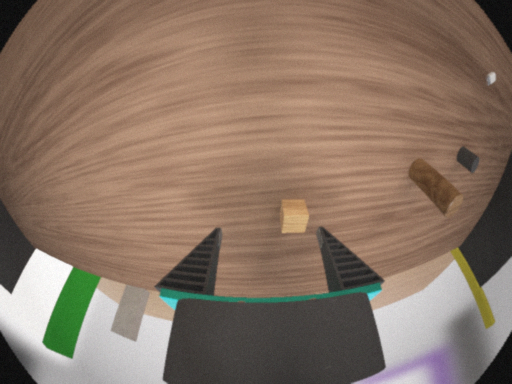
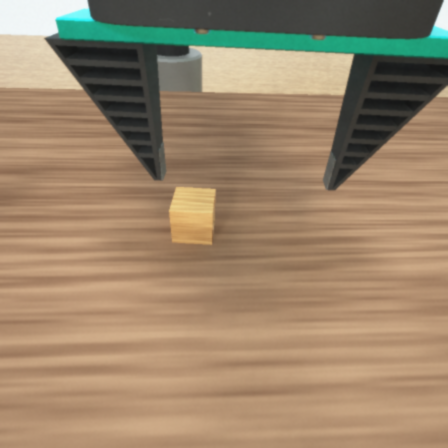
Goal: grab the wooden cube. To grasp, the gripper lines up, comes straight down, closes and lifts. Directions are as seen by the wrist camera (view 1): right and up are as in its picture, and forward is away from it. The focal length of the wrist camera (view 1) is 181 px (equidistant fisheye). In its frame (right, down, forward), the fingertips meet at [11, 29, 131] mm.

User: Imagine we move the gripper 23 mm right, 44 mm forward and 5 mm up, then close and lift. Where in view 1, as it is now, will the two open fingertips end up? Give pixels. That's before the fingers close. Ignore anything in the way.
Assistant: [254, 217] and [324, 216]

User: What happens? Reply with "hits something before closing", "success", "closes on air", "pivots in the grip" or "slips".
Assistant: success
